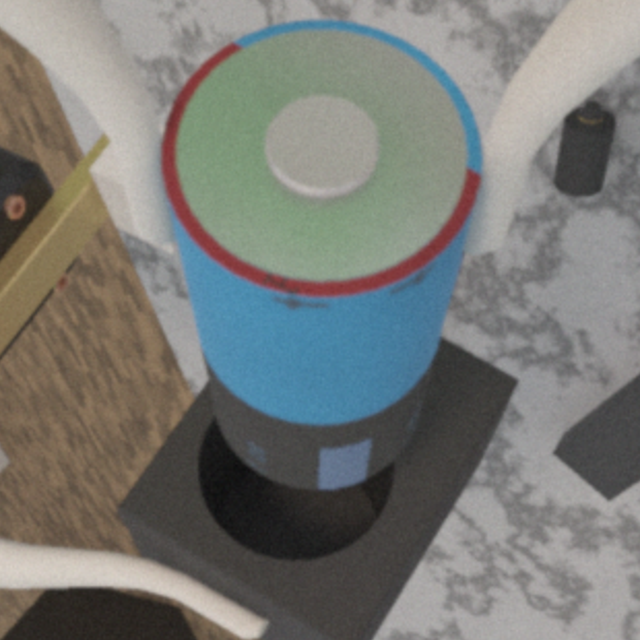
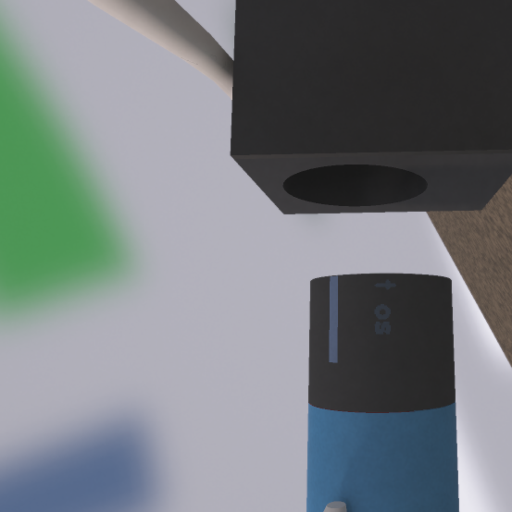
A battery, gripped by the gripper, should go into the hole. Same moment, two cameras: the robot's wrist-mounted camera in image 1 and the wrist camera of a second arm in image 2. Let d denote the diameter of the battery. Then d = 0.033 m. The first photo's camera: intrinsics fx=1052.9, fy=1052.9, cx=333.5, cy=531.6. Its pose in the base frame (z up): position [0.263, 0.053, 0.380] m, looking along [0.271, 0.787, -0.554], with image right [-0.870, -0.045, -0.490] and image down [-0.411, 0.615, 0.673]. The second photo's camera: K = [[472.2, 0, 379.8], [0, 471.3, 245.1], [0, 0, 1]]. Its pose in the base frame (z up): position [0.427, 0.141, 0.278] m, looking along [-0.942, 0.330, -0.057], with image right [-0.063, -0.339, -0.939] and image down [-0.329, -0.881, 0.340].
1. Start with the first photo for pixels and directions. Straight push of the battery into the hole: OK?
No. Shift the battery 3.5 mm left and 4.4 mm to the near side. Then guide it straight in.
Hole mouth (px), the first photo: (296, 466)
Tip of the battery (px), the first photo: (317, 391)
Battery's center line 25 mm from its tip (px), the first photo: (319, 316)
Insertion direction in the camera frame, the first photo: [-0.03, 0.28, 0.96]
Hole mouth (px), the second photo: (355, 188)
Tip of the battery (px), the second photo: (380, 280)
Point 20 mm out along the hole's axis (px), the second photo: (356, 270)
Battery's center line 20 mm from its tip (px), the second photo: (381, 367)
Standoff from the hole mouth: 22.3 mm
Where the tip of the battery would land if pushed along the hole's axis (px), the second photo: (379, 188)
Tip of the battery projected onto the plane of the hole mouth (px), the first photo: (316, 442)
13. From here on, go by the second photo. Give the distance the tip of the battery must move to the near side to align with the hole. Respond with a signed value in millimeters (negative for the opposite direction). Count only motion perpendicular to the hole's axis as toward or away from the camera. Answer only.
0.5
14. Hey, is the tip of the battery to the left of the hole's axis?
No
